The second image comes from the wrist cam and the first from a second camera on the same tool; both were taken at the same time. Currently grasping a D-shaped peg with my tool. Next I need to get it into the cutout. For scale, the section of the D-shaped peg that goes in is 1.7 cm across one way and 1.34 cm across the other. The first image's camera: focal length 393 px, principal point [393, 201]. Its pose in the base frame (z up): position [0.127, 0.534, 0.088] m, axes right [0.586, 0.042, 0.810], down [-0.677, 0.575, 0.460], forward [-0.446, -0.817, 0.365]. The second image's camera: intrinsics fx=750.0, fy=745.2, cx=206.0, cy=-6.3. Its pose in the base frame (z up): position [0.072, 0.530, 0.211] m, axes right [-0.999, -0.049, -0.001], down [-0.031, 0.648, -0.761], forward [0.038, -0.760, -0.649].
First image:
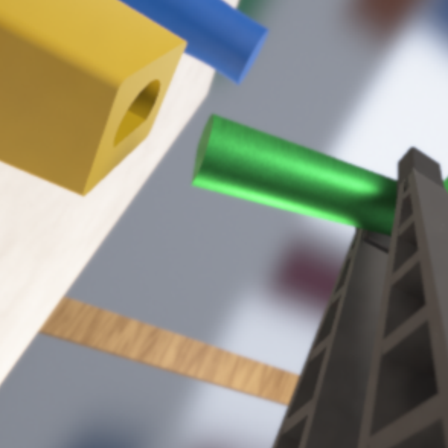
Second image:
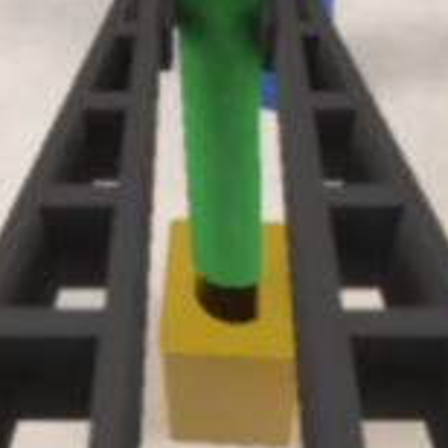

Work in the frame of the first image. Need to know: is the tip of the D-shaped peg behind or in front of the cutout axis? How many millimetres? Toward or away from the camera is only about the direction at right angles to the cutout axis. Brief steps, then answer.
The first image: tip at [201, 149], cutout at [138, 114]
The second image: tip at [234, 252], cutout at [235, 282]
Let g be the gap along the axis, d the offset away from the first image's camera, and s the offset downward in the first image
s ≈ 0.4 mm
In the first image it looks 13.4 mm out along the axis: 0.98 g + 0.22 d = 13.4
In the second image it looks 5.4 mm out along the axis: 0.48 g + 0.73 d - 0.49 s = 5.4
Solving: g = 14.0 mm, d = -1.6 mm
Answer: in front, 1.6 mm

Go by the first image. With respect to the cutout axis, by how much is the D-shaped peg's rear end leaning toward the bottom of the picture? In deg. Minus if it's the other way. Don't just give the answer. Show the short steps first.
Tip at [201, 149]
50 mm back along its center line: [381, 204]
If it were straight, that would be at [383, 243]
The difference has a component of 34.4 px toward the top of the picture
At about 3.54 px/mm, that's 34.4 / 3.54 = 9.7 mm
Its rear end leans asin(9.7 / 50) = 11° that way, so its tip points toward the bottom of the picture
Answer: -11

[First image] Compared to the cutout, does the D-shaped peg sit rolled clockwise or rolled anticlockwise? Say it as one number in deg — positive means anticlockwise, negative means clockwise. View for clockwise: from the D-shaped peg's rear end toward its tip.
+3

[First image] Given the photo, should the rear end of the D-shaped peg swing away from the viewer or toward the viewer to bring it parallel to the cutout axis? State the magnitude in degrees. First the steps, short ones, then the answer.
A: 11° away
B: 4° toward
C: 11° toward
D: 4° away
If it were straight, the D-shaped peg would be seen about 85° from end-on
It's seen about 96° from end-on
Its rear end leans 96 - 85 = 11° away from the viewer, so its tip points toward the viewer
Answer: C

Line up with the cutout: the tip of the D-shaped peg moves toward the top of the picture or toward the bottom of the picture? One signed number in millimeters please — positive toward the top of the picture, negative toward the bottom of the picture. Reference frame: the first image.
+0.4
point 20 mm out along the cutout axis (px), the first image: [227, 161]
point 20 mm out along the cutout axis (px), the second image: [238, 229]
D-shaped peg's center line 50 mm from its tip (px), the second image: [228, 21]
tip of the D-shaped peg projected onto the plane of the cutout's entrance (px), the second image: [232, 289]
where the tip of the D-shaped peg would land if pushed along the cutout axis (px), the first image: [135, 115]

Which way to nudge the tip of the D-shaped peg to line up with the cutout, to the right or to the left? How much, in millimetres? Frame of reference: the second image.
right, 0.5 mm
